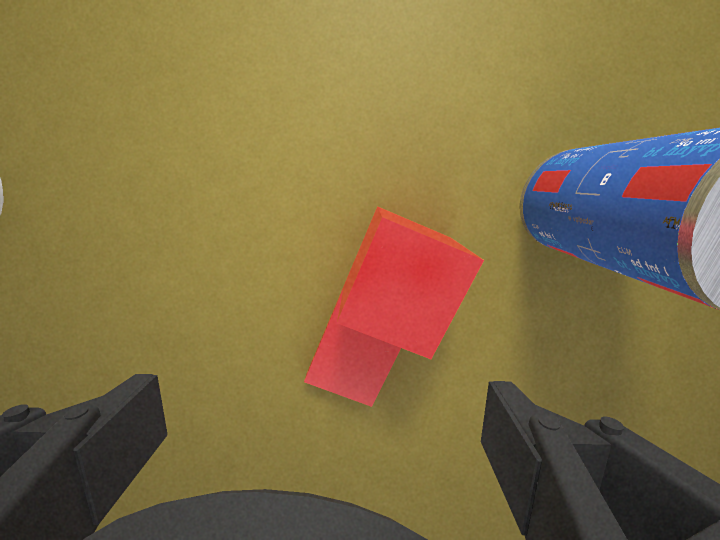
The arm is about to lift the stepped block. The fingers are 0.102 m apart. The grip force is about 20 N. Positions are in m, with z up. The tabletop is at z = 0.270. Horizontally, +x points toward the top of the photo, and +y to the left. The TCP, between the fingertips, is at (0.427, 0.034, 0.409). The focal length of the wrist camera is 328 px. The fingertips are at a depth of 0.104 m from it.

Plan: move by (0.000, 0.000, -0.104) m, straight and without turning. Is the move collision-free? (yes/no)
no

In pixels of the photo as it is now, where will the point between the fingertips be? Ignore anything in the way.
(343, 295)

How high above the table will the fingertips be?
0.035 m

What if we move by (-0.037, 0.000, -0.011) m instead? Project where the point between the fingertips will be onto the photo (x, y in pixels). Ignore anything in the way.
(329, 472)

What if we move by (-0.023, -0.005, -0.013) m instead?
(342, 437)

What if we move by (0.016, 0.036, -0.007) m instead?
(214, 352)

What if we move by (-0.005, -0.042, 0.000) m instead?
(454, 423)
